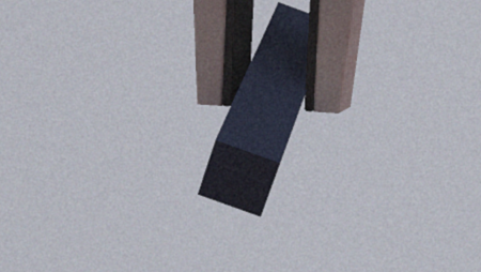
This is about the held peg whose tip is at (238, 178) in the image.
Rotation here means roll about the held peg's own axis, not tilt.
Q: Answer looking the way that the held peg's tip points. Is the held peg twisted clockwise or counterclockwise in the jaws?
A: Counterclockwise
